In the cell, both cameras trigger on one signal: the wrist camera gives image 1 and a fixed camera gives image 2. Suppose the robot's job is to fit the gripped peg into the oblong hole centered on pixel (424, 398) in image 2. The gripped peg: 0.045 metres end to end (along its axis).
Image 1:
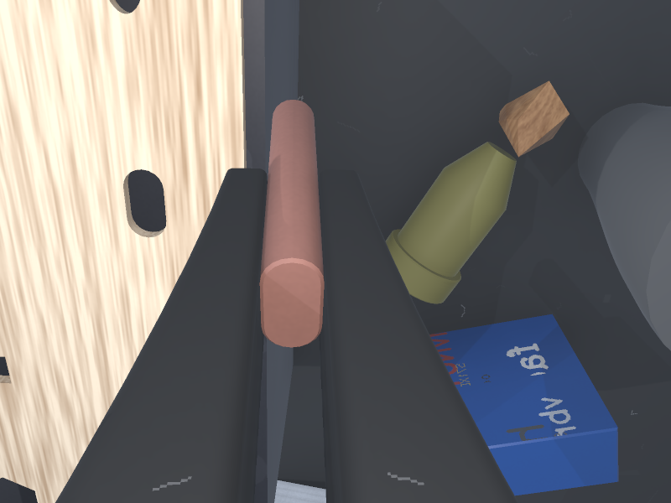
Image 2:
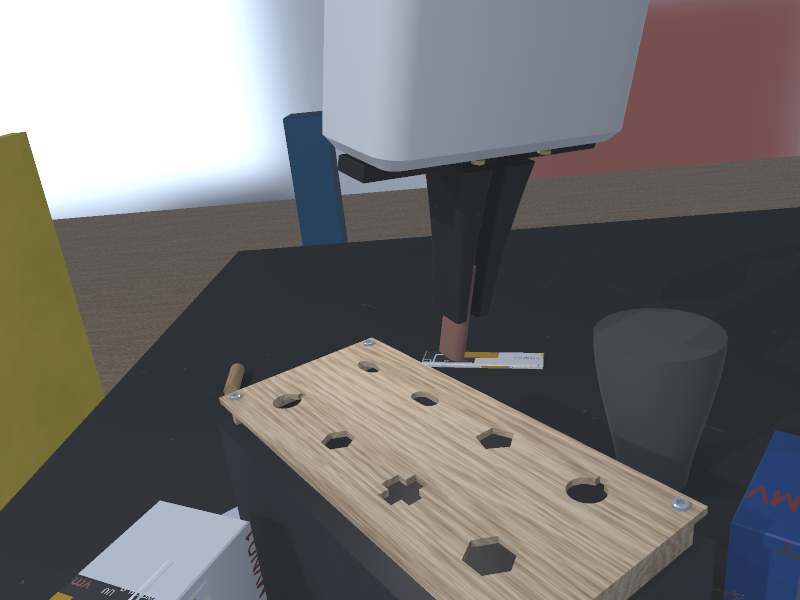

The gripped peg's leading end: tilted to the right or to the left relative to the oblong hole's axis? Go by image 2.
left
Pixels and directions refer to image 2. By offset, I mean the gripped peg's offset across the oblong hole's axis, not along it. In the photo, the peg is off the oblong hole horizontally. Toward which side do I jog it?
The left side
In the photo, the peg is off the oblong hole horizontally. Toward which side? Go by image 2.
The right side
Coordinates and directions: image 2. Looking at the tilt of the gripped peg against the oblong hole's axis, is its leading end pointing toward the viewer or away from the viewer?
away
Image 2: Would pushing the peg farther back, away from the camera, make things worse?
Yes
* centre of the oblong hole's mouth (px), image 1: (145, 204)
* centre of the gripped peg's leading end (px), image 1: (293, 135)
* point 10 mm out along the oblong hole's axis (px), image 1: (127, 225)
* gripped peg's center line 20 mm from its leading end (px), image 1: (292, 195)
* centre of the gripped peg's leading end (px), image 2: (451, 354)
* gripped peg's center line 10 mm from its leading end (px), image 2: (453, 335)
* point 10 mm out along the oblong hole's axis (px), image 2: (422, 376)
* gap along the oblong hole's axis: 4.0 mm
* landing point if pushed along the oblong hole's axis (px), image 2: (452, 362)
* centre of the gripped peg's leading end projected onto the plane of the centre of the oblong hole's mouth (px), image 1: (295, 129)
